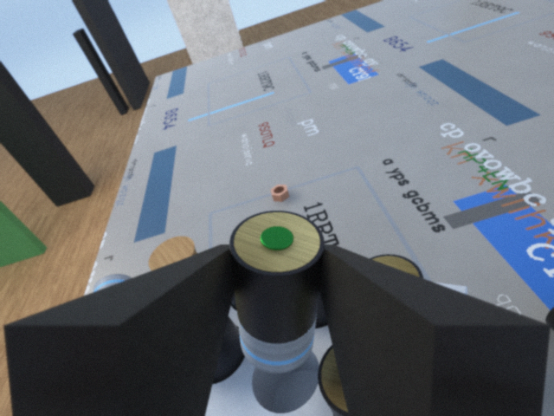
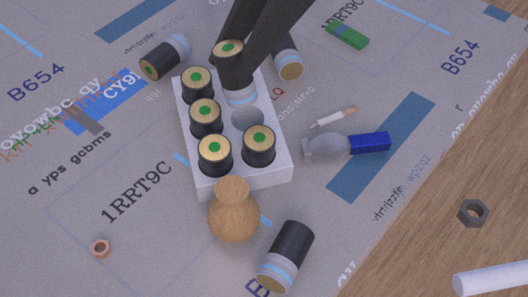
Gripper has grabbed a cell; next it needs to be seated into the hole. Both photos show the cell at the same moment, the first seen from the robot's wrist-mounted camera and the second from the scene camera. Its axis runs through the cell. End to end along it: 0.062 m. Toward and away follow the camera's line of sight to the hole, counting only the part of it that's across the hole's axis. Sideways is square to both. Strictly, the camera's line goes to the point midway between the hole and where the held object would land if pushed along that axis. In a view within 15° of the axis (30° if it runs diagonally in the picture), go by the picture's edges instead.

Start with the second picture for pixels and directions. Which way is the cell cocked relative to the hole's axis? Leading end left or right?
right
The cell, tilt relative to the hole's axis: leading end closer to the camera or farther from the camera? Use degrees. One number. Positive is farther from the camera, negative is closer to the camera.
-16
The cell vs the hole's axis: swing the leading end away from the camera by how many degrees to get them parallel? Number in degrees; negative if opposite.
16
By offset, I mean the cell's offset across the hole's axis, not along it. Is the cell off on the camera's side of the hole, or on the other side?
the other side
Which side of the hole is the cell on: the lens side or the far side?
the far side
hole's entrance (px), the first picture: (285, 374)
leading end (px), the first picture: (276, 337)
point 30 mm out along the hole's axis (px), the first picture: (263, 343)
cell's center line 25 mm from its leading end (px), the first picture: (276, 303)
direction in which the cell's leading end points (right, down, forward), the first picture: [0.00, 0.79, 0.62]
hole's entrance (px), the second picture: (247, 118)
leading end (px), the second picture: (242, 98)
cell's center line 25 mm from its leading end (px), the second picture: (236, 78)
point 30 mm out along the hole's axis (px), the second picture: (247, 101)
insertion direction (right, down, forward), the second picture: [-0.04, 0.52, 0.85]
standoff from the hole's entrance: 29.7 mm
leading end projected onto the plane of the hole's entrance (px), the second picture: (242, 115)
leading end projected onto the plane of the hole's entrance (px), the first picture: (297, 369)
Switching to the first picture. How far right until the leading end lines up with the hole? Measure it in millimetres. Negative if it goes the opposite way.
-6.5
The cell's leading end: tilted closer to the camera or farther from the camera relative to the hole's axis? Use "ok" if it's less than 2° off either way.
farther
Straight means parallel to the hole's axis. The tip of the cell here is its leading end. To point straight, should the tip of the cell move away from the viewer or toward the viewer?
toward
